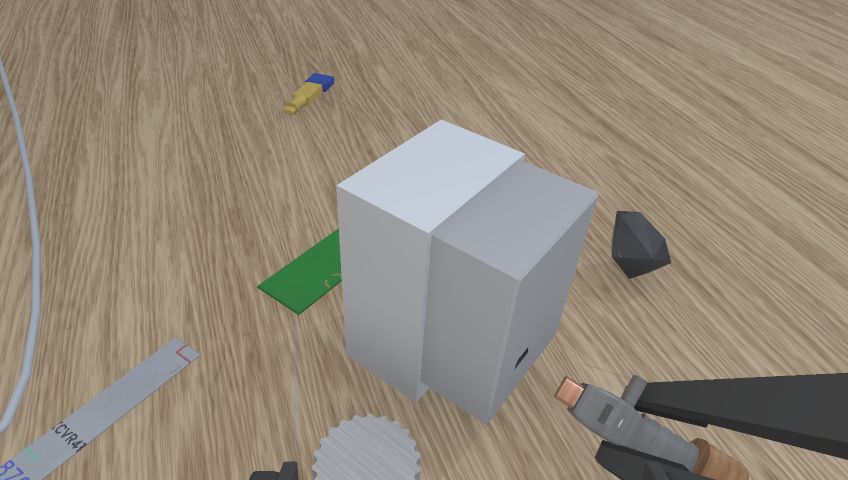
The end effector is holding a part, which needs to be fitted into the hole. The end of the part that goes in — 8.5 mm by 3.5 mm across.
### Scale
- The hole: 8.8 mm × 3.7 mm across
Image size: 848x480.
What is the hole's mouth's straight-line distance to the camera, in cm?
20.7 cm

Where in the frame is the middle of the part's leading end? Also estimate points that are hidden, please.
x=560, y=386

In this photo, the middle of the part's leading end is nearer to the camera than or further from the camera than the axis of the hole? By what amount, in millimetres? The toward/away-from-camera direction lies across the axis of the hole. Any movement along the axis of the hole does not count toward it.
nearer, 0.4 mm

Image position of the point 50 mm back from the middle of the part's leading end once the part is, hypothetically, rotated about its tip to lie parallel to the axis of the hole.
x=711, y=476

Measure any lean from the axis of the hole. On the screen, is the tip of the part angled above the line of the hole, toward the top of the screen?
Yes

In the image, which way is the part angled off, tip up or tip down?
Tip up

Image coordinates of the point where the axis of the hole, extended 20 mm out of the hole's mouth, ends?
x=574, y=388

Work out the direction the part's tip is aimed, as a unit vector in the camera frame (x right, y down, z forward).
[-0.85, -0.52, 0.08]

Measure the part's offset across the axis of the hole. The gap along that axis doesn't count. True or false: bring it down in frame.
False

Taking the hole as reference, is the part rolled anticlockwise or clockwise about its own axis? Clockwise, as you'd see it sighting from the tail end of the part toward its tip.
anticlockwise

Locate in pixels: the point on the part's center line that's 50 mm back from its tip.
x=692, y=469

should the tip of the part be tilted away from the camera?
yes

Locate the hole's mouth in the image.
x=521, y=357

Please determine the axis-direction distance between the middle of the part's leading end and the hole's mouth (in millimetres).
15.9 mm
